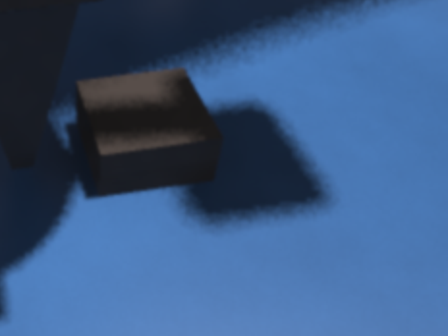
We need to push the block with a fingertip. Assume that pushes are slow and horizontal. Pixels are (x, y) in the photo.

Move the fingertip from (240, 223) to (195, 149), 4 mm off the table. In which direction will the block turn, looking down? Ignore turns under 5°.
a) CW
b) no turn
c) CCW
c
